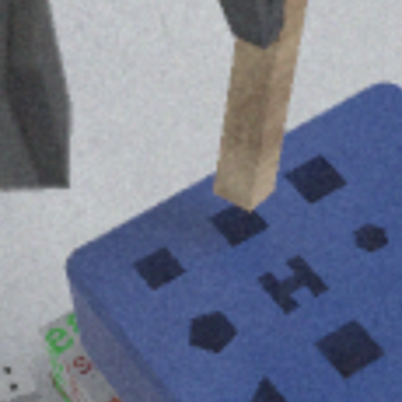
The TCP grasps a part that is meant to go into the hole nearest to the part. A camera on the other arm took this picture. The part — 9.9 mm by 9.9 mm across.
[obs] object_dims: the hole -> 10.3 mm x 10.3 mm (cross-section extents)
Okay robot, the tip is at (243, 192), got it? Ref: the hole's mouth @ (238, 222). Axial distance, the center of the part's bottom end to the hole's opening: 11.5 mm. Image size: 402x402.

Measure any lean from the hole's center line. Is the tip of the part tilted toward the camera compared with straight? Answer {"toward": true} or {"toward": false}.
{"toward": true}
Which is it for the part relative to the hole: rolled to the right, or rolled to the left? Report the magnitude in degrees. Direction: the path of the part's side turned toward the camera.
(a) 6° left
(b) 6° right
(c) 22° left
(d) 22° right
d
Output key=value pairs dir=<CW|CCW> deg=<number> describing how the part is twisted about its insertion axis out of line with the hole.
dir=CCW deg=22
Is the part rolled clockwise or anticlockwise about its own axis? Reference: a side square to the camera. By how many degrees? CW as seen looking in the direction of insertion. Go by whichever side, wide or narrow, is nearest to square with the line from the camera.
clockwise, 27°
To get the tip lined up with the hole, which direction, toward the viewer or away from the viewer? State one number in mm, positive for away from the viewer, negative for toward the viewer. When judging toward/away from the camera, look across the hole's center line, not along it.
0
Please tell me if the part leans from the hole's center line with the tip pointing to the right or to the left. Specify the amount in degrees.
left, 9°
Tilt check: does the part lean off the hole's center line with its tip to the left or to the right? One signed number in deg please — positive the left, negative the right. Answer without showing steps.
9
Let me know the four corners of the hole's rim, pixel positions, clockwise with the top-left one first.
(207, 219), (244, 198), (270, 226), (233, 248)
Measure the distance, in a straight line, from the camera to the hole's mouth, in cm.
34.4 cm
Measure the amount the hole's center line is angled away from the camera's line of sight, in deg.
37°
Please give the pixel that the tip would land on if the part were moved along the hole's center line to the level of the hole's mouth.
(244, 223)
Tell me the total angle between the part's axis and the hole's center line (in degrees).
17°
